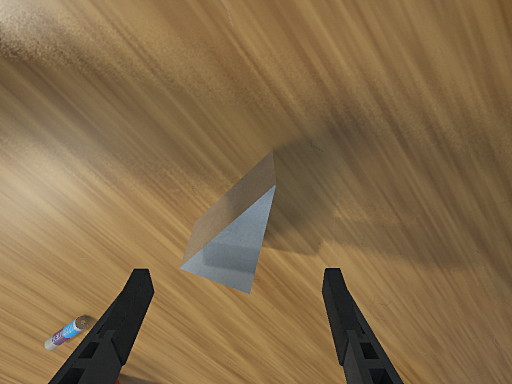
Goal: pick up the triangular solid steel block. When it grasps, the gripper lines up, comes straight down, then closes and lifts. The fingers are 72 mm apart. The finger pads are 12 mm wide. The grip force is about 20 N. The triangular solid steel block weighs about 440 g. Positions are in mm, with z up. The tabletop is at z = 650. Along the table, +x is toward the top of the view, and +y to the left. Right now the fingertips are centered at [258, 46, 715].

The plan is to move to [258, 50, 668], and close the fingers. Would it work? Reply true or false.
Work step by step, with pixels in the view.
Open fingertips: [173, 218] and [300, 217]
Their height above the table: 18 mm
Way in: clear.
The fingers overlap it by 24 mm from their tips.
Width at the pads: 32 mm
Once gripped, the pads press on it about 15° from head-on.
Weight: about 440 g
Center of mass: [236, 228], 5 mm horizontally from the middle of where it's gripped
The pads can hold that.
Answer: true
